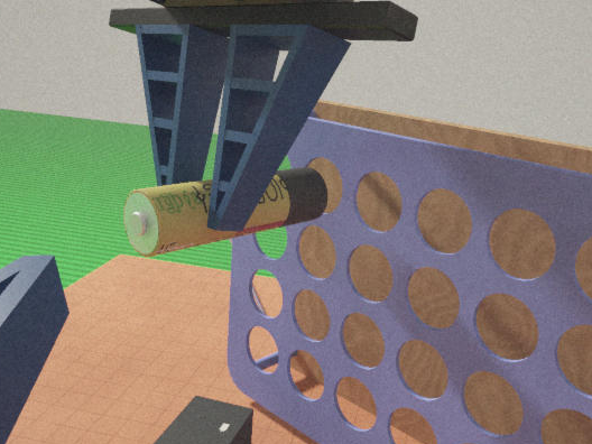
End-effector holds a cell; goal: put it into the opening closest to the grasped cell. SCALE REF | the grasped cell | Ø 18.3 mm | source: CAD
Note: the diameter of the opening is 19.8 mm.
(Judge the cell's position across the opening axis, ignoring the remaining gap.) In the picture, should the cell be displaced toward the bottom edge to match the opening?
No
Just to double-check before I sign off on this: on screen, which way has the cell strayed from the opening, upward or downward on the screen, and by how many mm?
Downward, 1.9 mm
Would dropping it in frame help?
No
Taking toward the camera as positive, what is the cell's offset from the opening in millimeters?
-1.4 mm
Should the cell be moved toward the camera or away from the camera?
toward the camera
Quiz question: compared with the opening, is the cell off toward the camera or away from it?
Away from it
